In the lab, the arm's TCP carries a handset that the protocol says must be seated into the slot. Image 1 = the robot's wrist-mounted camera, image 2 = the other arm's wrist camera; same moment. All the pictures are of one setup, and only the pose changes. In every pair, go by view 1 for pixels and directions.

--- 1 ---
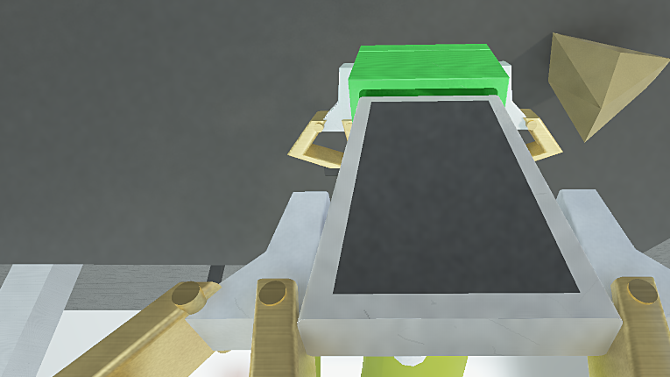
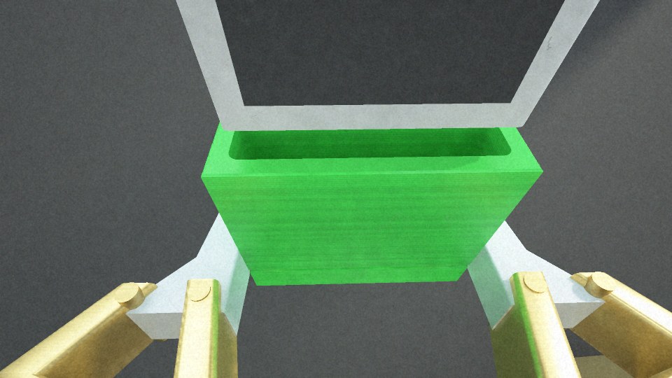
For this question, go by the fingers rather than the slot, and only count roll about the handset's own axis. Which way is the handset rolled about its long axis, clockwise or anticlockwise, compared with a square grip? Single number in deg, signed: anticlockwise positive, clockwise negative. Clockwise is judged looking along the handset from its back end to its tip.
0
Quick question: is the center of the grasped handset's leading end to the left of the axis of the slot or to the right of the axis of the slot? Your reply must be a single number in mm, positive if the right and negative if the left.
0.0
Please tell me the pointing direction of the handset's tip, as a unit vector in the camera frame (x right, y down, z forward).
[0.01, -0.55, 0.84]

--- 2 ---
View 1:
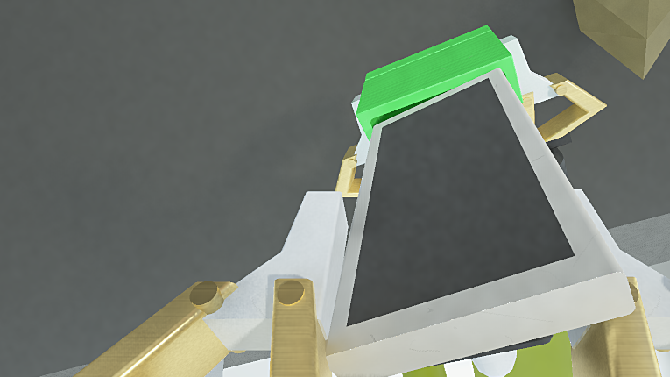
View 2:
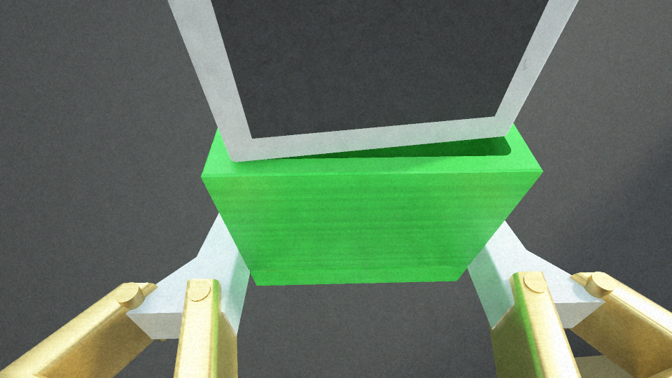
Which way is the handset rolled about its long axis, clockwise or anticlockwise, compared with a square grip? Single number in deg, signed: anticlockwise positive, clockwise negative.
26
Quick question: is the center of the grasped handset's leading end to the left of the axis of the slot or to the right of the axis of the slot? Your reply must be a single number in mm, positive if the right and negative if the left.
-0.2
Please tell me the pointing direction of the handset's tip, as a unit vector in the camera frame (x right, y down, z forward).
[0.03, -0.54, 0.84]

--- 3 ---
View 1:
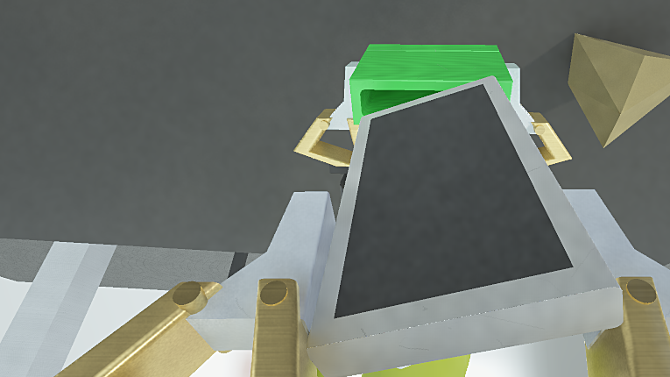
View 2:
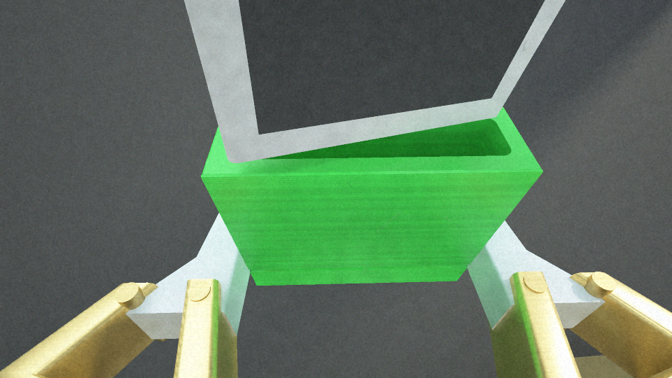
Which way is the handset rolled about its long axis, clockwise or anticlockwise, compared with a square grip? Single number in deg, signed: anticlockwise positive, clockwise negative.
18
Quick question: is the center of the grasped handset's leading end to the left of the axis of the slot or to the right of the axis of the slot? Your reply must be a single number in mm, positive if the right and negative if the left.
0.0
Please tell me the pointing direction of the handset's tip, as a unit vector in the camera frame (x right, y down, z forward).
[0.01, -0.55, 0.84]
